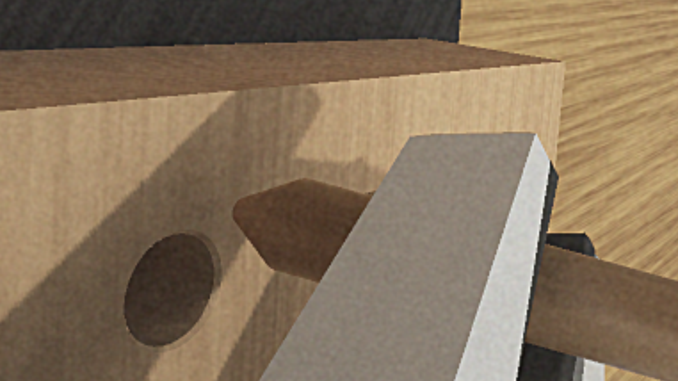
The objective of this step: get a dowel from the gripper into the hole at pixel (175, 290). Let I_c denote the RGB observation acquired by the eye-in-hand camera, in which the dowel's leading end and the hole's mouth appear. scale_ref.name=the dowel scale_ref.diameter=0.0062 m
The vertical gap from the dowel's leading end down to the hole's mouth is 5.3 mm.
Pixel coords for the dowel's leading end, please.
(241, 209)
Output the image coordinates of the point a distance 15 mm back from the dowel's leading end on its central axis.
(455, 270)
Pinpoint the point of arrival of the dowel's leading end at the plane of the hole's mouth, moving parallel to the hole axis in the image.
(168, 195)
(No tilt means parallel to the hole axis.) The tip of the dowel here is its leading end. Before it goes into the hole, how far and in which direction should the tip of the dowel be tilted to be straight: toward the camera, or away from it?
3.2° away from the camera
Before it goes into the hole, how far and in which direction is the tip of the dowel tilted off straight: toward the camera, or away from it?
3.2° toward the camera
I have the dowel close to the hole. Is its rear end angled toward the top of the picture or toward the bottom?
Bottom
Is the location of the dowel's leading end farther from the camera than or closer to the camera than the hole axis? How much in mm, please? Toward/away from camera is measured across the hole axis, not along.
3.2 mm closer
